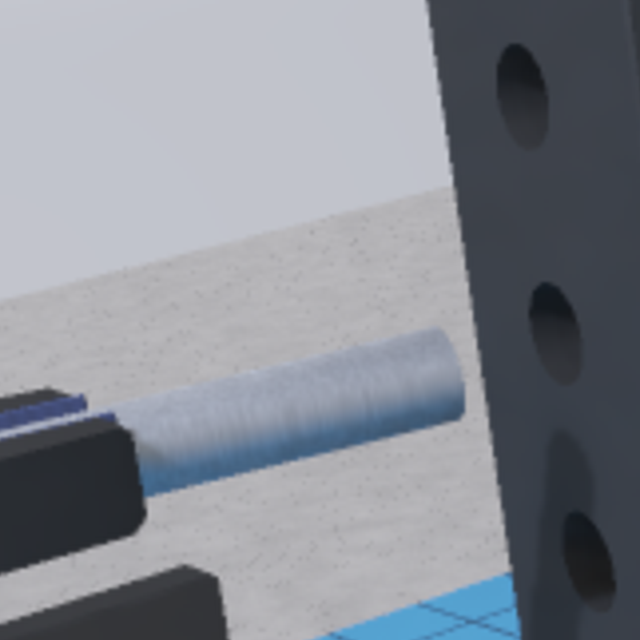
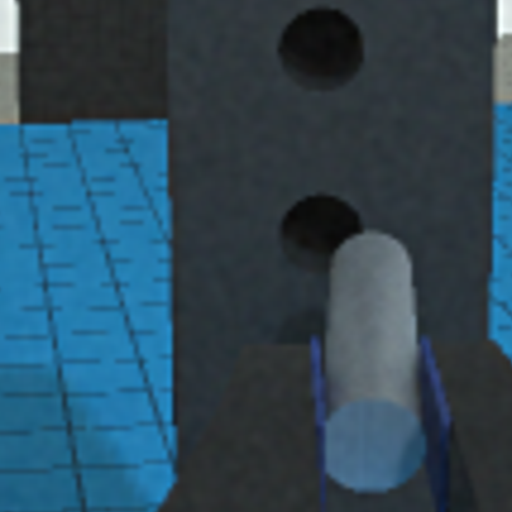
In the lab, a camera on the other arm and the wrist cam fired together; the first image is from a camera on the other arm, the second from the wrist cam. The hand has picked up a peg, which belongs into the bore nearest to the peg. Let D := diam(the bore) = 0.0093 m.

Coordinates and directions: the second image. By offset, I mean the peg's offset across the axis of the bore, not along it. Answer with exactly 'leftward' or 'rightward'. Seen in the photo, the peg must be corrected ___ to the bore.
leftward

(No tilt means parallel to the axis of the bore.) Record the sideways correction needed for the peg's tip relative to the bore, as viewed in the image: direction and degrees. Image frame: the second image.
Left, 4°
